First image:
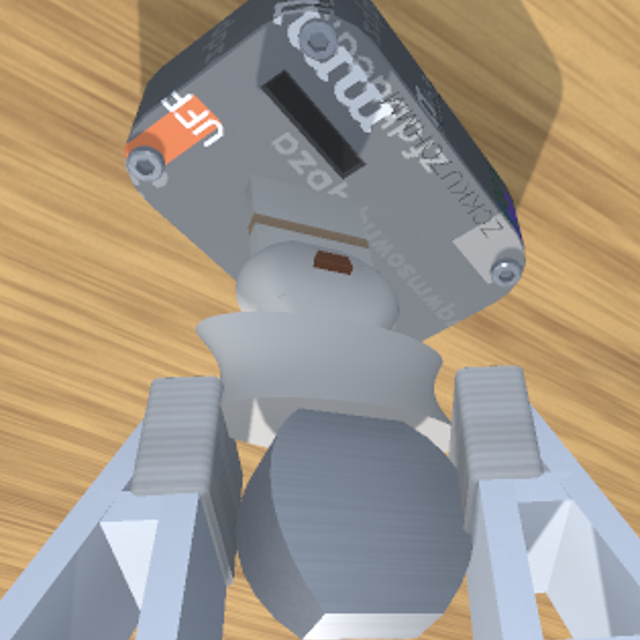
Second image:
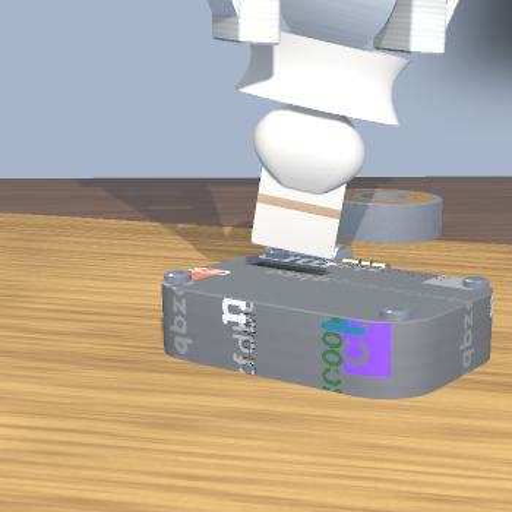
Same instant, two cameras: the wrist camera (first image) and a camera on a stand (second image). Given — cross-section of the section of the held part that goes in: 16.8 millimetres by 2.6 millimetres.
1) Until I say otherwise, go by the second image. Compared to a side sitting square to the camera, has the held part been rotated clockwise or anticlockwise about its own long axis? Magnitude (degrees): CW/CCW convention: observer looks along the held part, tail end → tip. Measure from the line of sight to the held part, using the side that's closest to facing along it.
4° clockwise
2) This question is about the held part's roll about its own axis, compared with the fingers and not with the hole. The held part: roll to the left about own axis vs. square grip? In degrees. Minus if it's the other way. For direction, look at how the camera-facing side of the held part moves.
25
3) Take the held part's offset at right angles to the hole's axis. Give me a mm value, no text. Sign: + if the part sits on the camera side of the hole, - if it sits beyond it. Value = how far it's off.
8.0
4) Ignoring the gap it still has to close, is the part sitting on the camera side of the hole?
Yes
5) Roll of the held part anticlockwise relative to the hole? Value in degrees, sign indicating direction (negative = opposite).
29
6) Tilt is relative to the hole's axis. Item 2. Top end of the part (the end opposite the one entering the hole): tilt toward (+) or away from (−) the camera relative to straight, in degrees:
4°
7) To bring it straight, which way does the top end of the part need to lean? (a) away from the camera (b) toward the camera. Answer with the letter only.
a
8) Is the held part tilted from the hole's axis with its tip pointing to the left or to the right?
Left
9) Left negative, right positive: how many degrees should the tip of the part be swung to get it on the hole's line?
10°
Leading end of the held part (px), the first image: (302, 193)
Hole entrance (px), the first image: (315, 127)
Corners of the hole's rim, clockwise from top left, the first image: (265, 88), (284, 74), (361, 163), (343, 175)
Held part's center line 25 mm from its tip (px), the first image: (323, 321)
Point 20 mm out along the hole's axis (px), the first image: (311, 206)
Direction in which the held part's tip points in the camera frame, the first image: [-0.20, -0.77, 0.61]
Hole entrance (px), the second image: (290, 268)
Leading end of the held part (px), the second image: (292, 249)
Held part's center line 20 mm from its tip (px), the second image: (308, 153)
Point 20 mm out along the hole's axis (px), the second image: (290, 174)
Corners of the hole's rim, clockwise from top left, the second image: (252, 264), (262, 262), (329, 272), (320, 274)
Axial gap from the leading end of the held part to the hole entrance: 5.6 mm
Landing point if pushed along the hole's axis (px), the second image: (292, 276)
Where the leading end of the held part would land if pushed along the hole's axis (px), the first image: (303, 173)
